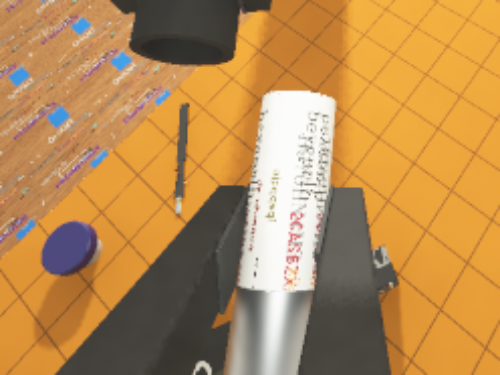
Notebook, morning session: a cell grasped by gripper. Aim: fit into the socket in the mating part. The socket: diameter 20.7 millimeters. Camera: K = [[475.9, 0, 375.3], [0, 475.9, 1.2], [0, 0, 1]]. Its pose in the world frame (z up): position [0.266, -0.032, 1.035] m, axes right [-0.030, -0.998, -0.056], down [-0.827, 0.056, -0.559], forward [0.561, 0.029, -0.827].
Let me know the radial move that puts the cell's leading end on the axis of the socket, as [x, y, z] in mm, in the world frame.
[0.8, 32.2, -0.1]

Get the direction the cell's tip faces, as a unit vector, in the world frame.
[0.99, -0.08, 0.15]

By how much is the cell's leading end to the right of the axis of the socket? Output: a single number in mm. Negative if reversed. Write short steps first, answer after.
Tip at [299, 99], socket at [183, 51]
Gap along the axis ≈ 13.6 mm
Pushed straight in, it lands at [302, 47]
Its miss has a component of 118.0 px right
Scale that way ≈ 3.88 px/mm
Offset = 118.0 / 3.88 = 30.4 mm
=> 30.4

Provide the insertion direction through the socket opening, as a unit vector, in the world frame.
[0.99, -0.02, 0.17]

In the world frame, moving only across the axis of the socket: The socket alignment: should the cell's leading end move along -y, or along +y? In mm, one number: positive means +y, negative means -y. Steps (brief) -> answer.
Move right ≈ -30.4 mm, along [0.03, -0.95, -0.32]
Move to the far side ≈ 10.7 mm, along [0.17, 0.33, -0.93]
y: -30.4 × -0.95 + 10.7 × 0.33 = 32.4 mm
=> 32.4

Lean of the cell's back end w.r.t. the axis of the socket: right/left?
left

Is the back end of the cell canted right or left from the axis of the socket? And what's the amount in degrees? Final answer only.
3° left

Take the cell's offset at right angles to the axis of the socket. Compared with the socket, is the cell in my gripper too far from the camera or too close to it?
It's too close to the camera.

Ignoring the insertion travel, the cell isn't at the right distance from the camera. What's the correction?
Move it farther from the camera.

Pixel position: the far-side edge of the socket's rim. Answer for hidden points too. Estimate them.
[186, 62]

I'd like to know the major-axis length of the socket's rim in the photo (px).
82

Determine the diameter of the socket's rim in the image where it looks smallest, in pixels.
23

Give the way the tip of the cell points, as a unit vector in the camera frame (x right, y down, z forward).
[0.04, -0.90, 0.42]

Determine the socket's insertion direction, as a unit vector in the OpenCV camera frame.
[-0.01, -0.91, 0.41]
